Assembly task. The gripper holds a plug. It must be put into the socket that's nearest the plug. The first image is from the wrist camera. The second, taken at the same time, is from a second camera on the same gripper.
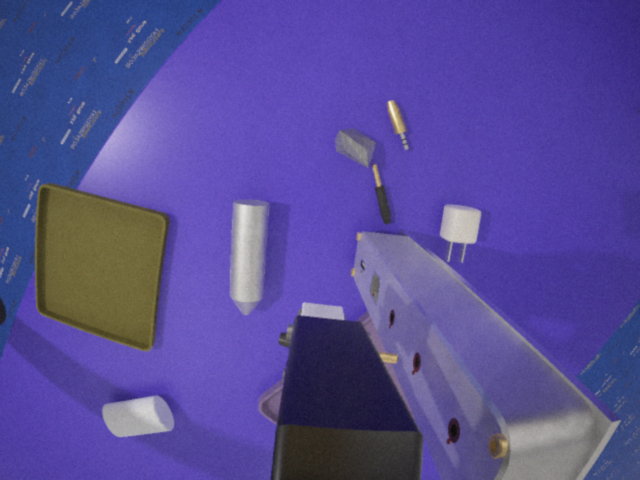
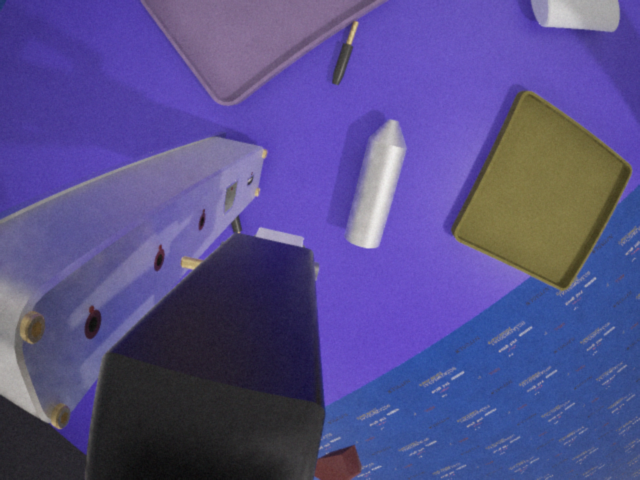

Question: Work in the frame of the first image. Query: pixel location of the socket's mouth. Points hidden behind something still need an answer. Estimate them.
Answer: [416, 362]

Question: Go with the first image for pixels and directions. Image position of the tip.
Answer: [397, 359]

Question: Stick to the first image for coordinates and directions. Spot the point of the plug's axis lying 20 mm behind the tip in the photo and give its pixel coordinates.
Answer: [348, 351]

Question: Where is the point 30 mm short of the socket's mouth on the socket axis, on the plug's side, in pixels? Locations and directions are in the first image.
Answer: [343, 360]

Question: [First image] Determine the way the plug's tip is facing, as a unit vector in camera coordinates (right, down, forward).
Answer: [0.98, 0.17, -0.05]

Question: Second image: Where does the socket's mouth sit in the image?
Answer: [159, 260]

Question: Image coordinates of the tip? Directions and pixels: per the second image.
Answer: [181, 261]

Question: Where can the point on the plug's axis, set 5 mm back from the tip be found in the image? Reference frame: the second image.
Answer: [195, 264]

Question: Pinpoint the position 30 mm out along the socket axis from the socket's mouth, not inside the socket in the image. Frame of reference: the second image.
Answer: [240, 283]

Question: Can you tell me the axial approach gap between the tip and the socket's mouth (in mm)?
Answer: 7

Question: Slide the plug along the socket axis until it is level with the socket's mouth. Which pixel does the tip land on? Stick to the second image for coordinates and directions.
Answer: [162, 255]

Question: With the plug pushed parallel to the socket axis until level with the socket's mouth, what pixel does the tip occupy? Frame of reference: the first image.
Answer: [414, 359]

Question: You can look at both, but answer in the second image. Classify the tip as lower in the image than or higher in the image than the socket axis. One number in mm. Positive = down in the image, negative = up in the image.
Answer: -2

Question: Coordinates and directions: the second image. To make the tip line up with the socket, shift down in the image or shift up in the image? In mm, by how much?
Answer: 2 mm down

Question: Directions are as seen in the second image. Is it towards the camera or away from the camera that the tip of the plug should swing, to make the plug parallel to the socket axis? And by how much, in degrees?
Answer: 10° away

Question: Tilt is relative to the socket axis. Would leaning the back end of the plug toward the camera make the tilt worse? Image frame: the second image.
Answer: No

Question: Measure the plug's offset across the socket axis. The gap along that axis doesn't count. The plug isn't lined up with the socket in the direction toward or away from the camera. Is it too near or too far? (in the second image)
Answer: Too far

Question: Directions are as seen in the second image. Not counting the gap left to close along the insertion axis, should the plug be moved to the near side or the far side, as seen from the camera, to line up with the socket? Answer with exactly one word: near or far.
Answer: near

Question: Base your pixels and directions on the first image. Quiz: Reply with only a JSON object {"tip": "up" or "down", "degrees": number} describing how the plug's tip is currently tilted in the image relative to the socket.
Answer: {"tip": "down", "degrees": 7}

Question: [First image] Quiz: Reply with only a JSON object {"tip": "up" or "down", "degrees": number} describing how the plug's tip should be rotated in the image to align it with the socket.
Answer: {"tip": "up", "degrees": 7}
